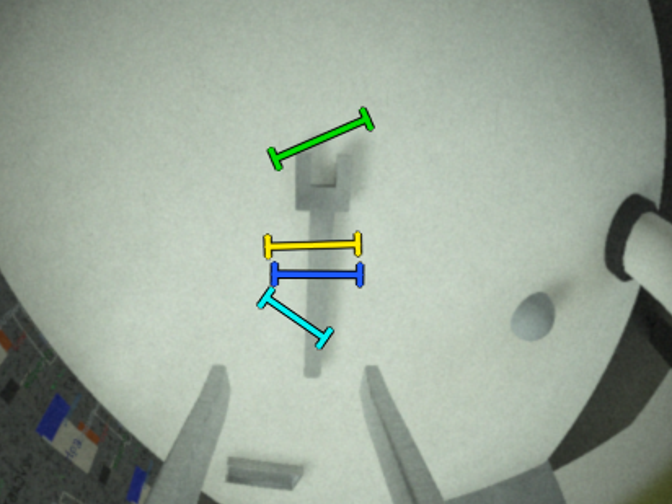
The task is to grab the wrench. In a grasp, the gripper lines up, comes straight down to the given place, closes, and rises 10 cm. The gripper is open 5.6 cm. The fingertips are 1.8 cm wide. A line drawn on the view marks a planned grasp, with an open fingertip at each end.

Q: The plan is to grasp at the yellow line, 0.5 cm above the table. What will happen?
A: It's held firmly, and lifts cleanly.
